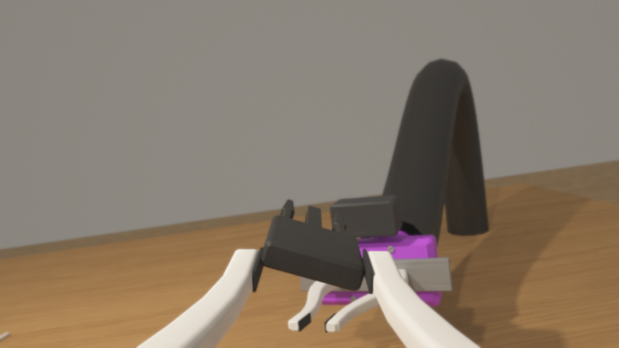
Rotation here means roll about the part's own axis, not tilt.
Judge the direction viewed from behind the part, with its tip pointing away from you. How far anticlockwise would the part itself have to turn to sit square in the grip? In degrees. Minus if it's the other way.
+16
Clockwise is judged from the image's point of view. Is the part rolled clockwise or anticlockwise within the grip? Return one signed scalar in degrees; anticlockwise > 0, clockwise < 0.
-16
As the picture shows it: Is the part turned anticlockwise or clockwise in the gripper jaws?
clockwise
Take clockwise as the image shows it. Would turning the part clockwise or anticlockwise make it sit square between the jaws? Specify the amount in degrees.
16 degrees anticlockwise
